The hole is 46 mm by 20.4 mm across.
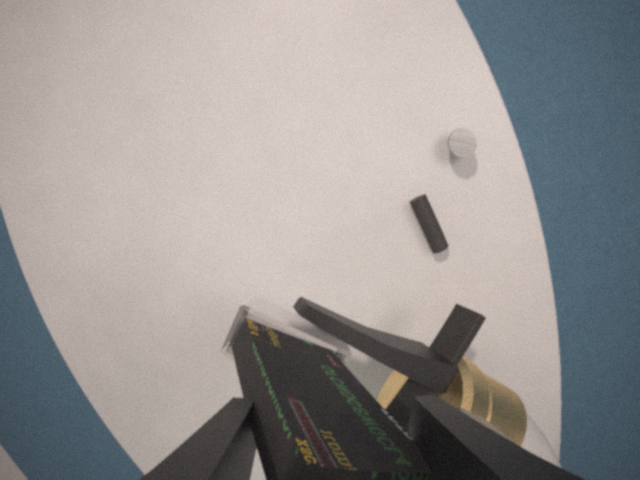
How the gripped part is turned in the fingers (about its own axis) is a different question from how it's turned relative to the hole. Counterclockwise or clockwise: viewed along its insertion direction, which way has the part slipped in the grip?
It has slipped clockwise in the grip.
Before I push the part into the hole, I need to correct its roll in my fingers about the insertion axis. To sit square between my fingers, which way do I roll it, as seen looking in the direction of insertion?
Counterclockwise
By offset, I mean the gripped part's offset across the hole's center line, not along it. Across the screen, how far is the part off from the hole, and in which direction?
1.7 mm to the left
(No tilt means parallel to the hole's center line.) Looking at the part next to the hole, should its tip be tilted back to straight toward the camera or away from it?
Its tip should be tilted back away from the camera.
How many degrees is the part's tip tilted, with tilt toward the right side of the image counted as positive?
-20°
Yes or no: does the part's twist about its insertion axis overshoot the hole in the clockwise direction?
Yes
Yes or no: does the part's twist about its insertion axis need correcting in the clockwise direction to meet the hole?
No
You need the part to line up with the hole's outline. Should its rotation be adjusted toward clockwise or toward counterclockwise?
It should be adjusted toward counterclockwise.
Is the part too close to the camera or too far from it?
Too close
